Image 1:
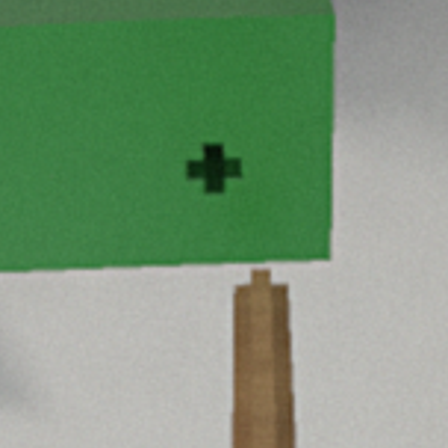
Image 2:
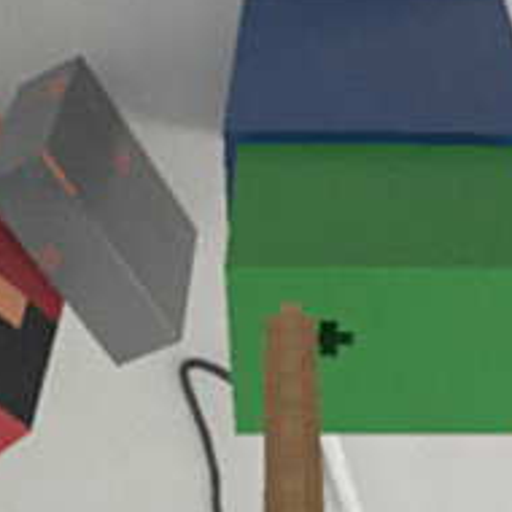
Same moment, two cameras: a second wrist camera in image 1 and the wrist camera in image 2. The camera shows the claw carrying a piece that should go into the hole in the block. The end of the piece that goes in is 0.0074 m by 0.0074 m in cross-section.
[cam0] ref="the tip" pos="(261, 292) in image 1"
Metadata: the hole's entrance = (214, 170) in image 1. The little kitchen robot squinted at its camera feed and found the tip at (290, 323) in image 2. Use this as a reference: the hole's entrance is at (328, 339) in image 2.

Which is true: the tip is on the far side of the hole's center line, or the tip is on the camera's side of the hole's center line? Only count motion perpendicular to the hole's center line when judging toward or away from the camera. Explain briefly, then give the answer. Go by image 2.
Image 2: tip at (290, 323), hole at (328, 339)
Image 1: tip at (261, 292), hole at (214, 170)
Let g be the gap along the axis, d the offset away from image 2's camera, and s the offset to the right in image 2
s ≈ -6.0 mm
In image 2 it looks -2.4 mm out along the axis: 0.65 g + 0.76 d + 0.02 s = -2.4
In image 1 it looks 16.5 mm out along the axis: 0.42 g - 0.91 d = 16.5
Solving: g = 11.5 mm, d = -12.8 mm
So: Camera's side
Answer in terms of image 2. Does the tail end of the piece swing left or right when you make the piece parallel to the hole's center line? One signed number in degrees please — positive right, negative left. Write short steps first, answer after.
Tip at (290, 323)
30 mm back along its center line: (292, 457)
If it were straight, that would be at (285, 470)
The difference has a component of 7.5 px right
At about 7.7 px/mm, that's 7.5 / 7.7 = 1.0 mm
Its tail end leans asin(1.0 / 30) = 2° that way, so its tip points left
So: -2
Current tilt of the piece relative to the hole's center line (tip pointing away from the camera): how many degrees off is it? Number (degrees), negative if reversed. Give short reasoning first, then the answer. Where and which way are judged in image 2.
Tip at (290, 323)
30 mm back along its center line: (292, 457)
If it were straight, that would be at (285, 470)
The difference has a component of 12.7 px towards the camera
At about 5.31 px/mm, that's 12.7 / 5.31 = 2.4 mm
Its tail end leans asin(2.4 / 30) = 5° that way, so its tip points away from the camera
So: 5
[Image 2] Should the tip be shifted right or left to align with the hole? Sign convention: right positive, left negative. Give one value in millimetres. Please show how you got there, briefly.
Tip at (290, 323), hole at (328, 339)
Gap along the axis ≈ 11.6 mm
Pushed straight in, it lands at (292, 276)
Its miss has a component of 37.5 px left
Scale that way ≈ 6.23 px/mm
Offset = 37.5 / 6.23 = 6.0 mm
So: 6.0
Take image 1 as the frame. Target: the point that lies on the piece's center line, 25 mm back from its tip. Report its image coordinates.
(263, 410)
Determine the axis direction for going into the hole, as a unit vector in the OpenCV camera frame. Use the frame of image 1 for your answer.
[-0.10, -0.54, 0.84]
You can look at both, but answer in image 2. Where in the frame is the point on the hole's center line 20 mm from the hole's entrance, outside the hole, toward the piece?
(328, 425)
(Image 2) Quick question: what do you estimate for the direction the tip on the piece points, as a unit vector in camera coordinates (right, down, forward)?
[-0.06, -0.60, 0.80]
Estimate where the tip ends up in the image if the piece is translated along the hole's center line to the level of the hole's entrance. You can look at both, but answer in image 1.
(258, 251)
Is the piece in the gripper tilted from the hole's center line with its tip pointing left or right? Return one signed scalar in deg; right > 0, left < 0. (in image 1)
2
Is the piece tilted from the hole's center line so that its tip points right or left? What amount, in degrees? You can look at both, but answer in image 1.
Right, 2 degrees
